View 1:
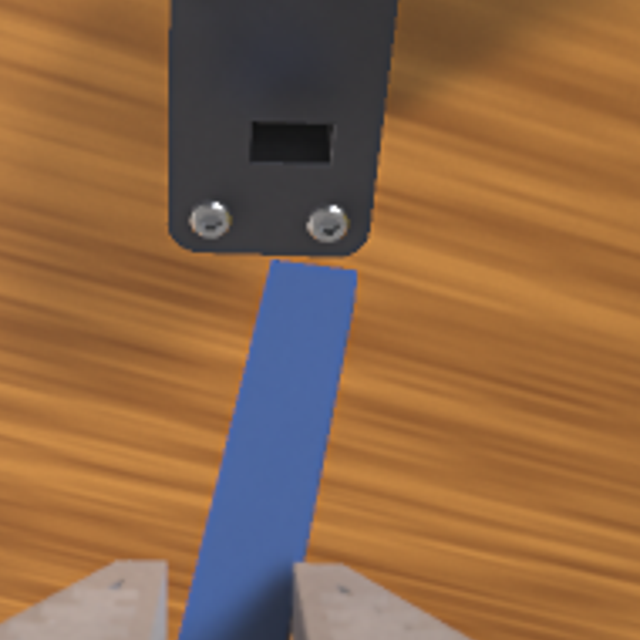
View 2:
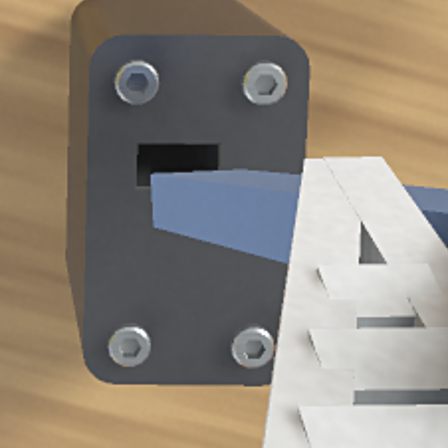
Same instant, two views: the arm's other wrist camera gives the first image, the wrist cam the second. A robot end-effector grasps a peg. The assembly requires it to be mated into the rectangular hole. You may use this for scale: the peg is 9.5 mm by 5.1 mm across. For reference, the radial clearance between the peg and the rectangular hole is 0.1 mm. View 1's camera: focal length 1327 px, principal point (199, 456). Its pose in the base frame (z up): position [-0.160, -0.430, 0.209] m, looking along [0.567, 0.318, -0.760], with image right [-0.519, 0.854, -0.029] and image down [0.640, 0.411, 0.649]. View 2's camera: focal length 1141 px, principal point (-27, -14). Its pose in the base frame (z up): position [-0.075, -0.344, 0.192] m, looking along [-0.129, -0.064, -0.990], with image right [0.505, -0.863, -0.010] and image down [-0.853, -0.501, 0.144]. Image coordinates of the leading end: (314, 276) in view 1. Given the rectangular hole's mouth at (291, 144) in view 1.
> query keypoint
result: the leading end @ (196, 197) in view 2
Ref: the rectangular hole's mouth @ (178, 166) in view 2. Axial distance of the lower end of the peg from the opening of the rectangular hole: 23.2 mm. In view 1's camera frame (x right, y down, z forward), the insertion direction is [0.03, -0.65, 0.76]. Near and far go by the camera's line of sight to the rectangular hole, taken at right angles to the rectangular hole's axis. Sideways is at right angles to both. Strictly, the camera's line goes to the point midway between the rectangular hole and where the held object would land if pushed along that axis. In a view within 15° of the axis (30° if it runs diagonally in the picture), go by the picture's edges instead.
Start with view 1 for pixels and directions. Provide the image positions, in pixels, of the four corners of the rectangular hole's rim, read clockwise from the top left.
(253, 122), (333, 125), (329, 165), (251, 162)
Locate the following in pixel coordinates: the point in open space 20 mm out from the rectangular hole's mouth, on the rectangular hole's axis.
(296, 229)
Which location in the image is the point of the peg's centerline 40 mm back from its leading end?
(246, 589)
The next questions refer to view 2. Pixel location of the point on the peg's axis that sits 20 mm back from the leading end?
(284, 212)
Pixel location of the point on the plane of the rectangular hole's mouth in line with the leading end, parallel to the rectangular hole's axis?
(160, 133)
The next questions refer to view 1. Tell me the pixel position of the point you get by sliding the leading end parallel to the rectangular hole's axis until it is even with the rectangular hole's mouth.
(307, 174)
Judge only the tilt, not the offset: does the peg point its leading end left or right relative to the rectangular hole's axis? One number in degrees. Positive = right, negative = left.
12
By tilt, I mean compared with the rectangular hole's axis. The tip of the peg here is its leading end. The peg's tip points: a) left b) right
b
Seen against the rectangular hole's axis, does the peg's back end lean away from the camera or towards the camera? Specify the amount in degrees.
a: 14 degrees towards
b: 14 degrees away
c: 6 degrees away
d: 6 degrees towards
b
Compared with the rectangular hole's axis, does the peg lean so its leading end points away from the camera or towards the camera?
Towards
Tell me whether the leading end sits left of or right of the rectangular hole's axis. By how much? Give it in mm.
Right, 1.7 mm
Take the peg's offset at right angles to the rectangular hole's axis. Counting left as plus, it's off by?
-1.7 mm
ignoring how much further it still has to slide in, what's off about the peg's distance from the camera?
it's too far
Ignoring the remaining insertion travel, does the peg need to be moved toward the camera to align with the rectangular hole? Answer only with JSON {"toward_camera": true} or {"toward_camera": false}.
{"toward_camera": true}
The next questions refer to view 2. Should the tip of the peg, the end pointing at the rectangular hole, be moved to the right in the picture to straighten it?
Yes
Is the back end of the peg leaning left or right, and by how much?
Right, 16°
